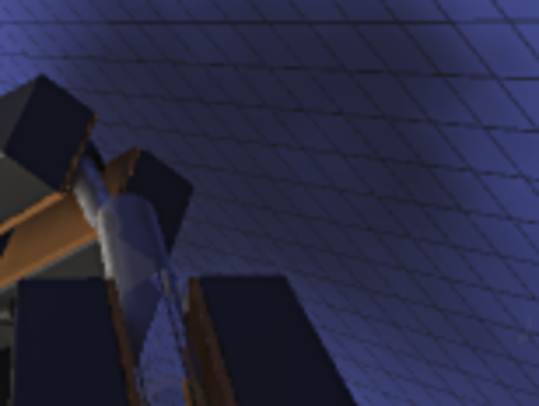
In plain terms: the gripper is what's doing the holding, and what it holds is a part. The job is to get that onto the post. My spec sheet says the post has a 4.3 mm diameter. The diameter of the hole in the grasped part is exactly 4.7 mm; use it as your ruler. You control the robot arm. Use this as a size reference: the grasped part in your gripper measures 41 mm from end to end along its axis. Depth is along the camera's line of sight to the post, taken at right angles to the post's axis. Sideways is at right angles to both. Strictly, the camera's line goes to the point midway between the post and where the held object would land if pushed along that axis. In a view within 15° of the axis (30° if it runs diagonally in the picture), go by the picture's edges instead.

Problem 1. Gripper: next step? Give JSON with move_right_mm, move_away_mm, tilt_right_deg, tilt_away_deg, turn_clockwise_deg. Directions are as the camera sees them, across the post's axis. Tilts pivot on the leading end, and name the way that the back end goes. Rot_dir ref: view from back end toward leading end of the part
{"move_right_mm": -2.2, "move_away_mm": 0.3, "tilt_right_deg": 6, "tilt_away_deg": -2, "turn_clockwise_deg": 0}
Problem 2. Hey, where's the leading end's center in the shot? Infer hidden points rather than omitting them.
(126, 220)
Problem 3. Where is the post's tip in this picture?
(108, 223)
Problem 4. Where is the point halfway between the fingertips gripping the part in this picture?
(149, 334)
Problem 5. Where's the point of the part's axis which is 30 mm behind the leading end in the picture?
(157, 347)
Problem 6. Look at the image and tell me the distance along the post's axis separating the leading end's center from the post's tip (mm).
2 mm
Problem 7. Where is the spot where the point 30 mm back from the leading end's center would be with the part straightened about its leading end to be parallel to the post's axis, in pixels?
(181, 321)
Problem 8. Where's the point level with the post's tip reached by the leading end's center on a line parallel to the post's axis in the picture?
(122, 213)
